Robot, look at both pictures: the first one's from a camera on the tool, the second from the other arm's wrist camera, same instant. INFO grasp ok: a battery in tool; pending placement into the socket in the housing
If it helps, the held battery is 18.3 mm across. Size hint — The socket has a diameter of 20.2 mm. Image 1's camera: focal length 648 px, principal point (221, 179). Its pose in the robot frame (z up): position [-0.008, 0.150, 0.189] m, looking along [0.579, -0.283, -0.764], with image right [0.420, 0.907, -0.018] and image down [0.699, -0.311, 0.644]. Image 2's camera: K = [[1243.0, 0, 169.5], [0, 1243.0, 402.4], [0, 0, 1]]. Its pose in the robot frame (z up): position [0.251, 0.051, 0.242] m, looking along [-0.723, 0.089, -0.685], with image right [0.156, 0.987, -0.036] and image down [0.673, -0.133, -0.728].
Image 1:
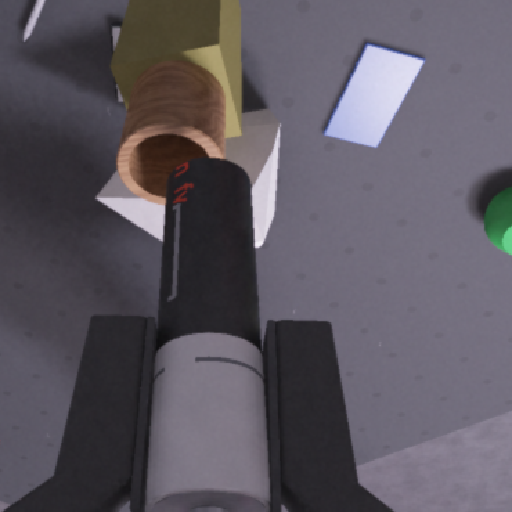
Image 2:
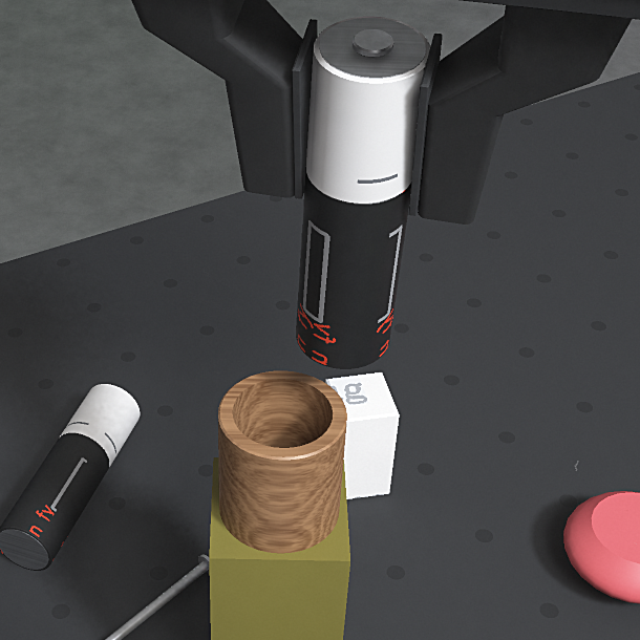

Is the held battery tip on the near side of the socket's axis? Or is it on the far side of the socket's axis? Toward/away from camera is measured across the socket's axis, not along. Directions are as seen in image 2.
far side

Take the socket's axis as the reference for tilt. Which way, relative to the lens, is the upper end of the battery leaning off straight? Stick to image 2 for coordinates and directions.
Toward the lens

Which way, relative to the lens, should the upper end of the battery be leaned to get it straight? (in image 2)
Away from the lens

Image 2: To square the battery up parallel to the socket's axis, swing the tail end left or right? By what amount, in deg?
left, 1°
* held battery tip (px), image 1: (208, 186)
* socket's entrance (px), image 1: (170, 167)
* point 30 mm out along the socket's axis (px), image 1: (158, 259)
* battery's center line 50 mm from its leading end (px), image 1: (208, 411)
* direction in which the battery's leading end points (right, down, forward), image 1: [-0.01, -0.72, 0.70]
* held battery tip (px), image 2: (342, 336)
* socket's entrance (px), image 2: (282, 412)
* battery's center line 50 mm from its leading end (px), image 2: (364, 125)
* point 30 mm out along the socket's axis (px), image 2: (286, 295)
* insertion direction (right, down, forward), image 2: [0.04, 0.73, 0.68]
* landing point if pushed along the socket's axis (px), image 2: (338, 395)
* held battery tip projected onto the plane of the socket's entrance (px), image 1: (211, 142)
